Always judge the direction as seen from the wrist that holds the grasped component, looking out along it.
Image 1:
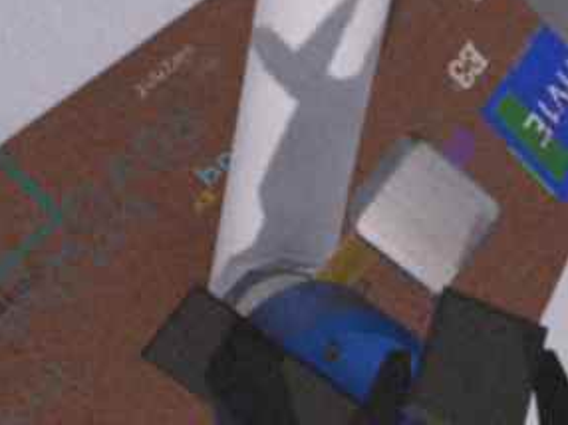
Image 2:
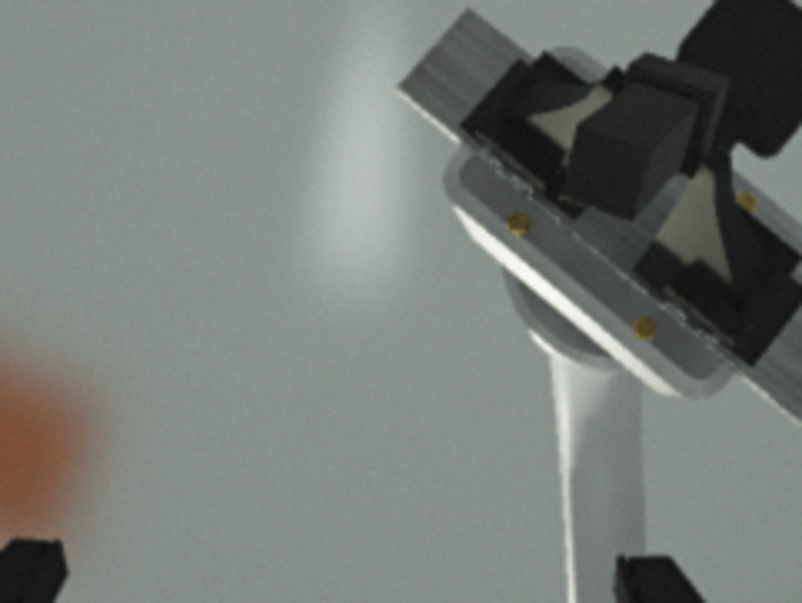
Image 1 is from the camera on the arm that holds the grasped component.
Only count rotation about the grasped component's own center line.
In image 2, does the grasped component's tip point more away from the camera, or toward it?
toward
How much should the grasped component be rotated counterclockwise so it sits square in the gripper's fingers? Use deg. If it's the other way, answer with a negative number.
20
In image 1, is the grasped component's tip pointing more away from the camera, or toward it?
away
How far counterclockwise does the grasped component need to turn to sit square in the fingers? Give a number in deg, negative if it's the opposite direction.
20
